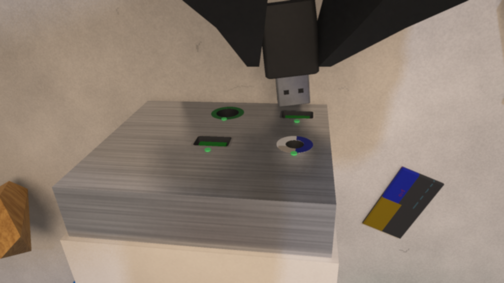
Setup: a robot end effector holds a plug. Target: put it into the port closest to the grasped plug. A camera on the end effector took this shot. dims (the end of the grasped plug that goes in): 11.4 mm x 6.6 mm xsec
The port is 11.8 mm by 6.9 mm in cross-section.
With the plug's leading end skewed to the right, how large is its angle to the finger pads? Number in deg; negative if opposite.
7
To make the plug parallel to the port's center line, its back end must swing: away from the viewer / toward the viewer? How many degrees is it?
1° toward
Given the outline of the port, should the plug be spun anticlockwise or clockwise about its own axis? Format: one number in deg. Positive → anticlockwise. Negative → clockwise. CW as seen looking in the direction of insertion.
-9
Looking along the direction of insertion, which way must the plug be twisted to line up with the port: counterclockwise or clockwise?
clockwise
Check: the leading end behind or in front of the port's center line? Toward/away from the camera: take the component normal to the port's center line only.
in front
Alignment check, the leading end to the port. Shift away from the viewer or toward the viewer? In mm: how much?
3.6 mm away
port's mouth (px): x=297, y=114
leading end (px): x=293, y=102
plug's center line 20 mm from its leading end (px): x=289, y=46
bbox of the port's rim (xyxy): [281, 110, 313, 118]
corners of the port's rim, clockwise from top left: x=282, y=110, x=313, y=111, x=313, y=118, x=281, y=117
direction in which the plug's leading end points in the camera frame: [0.12, 0.89, 0.44]
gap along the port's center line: 6.4 mm
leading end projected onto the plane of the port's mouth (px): x=293, y=118
